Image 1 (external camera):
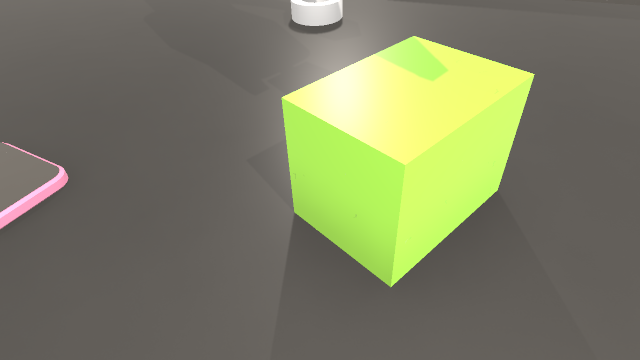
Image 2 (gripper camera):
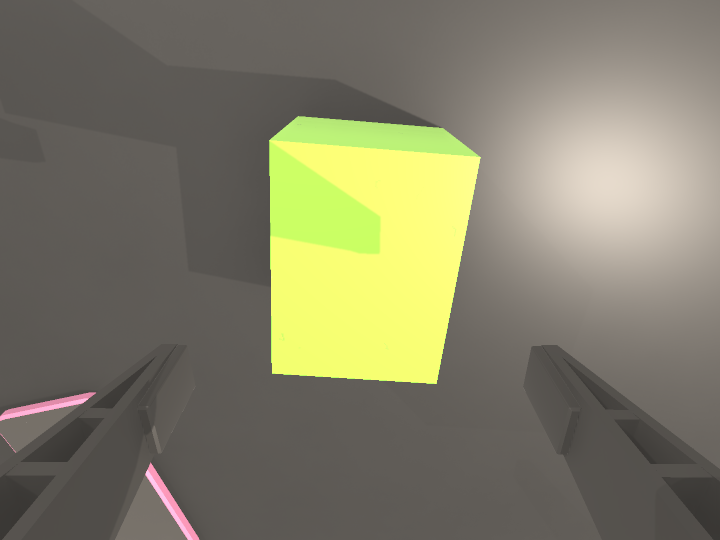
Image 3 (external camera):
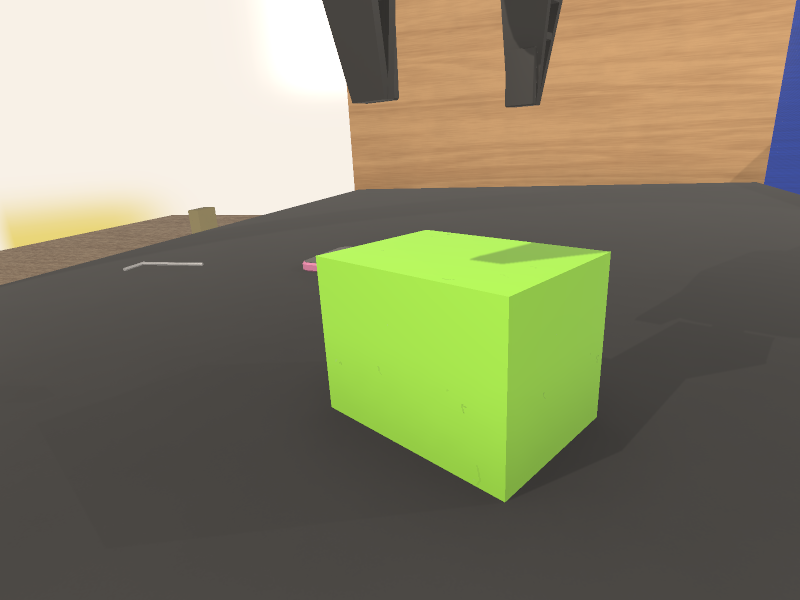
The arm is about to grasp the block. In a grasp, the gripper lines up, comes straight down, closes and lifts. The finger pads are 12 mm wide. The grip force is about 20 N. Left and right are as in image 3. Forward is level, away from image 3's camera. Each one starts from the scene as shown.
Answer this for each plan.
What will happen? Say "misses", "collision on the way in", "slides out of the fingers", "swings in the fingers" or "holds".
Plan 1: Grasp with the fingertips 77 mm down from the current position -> holds
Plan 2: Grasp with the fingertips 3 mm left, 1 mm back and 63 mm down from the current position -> holds
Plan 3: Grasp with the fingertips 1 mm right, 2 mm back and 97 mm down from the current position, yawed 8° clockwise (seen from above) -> holds
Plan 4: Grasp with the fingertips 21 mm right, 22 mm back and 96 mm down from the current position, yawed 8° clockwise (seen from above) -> holds
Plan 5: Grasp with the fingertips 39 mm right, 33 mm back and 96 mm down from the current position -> slides out of the fingers
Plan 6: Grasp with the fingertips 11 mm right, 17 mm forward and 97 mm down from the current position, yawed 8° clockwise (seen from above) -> collision on the way in
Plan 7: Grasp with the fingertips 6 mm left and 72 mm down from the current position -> holds
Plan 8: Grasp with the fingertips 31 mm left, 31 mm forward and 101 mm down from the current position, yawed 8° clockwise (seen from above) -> holds
